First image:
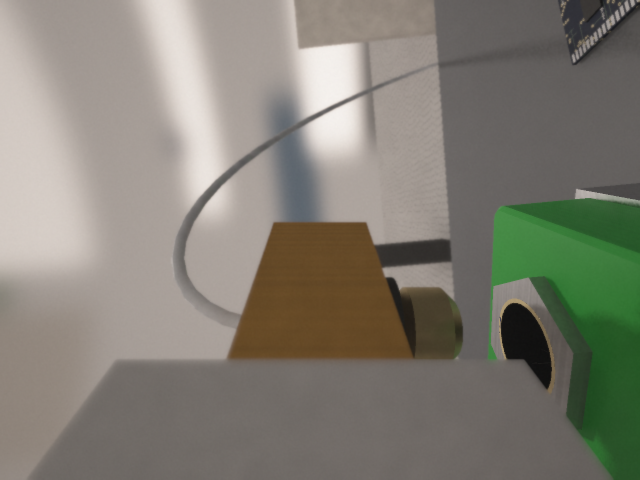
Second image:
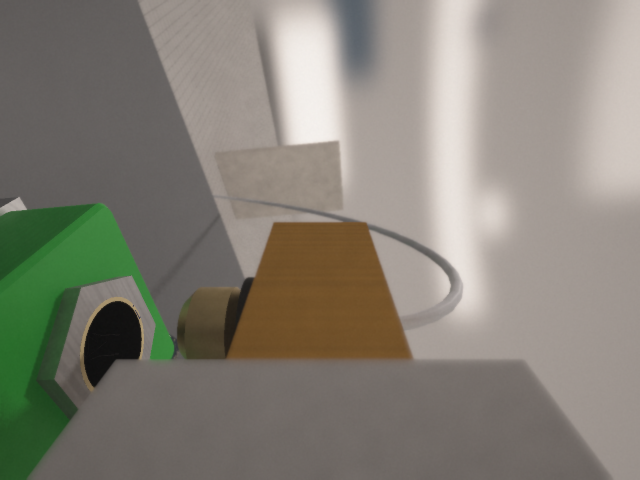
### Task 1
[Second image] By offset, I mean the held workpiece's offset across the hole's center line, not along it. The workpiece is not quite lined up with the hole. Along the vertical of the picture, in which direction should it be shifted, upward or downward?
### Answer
Downward
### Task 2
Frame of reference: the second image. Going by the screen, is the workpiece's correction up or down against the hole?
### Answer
The correction is down on the screen.
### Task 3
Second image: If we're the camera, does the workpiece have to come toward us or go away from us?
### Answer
toward us
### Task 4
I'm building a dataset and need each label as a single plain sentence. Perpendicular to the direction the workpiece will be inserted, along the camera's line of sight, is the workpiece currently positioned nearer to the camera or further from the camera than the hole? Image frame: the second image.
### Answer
It is positioned further from the camera.
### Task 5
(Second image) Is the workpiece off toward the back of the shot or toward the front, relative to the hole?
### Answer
Toward the back
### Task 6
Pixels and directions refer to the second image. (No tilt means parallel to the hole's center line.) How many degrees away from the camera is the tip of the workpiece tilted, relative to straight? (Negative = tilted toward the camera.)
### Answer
-3.8°
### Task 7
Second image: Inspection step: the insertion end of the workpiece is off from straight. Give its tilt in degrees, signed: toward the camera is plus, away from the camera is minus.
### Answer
3.8°
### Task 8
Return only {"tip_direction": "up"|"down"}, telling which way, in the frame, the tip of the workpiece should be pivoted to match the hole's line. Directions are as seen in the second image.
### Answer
{"tip_direction": "down"}
